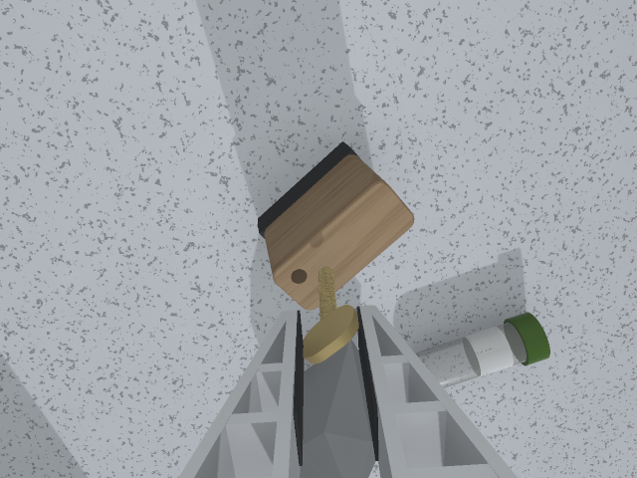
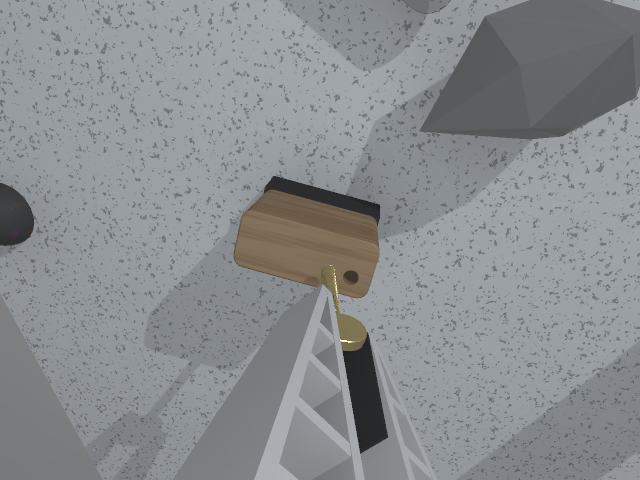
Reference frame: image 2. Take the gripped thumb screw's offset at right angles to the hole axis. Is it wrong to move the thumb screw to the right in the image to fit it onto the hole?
No
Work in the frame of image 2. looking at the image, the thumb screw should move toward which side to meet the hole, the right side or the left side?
the right side
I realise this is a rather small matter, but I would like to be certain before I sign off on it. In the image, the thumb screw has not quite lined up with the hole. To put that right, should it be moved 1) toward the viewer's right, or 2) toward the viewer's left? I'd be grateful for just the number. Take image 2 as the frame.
1
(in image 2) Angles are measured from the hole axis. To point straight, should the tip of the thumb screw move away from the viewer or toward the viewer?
away
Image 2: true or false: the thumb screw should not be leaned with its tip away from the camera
false
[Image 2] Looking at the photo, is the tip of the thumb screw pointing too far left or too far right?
It's pointing too far left.
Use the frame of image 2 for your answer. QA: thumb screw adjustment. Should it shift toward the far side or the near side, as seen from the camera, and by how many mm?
Far side, 4.4 mm
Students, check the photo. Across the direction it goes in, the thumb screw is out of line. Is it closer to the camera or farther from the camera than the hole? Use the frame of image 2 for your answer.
Closer
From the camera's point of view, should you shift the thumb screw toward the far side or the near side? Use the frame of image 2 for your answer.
The far side
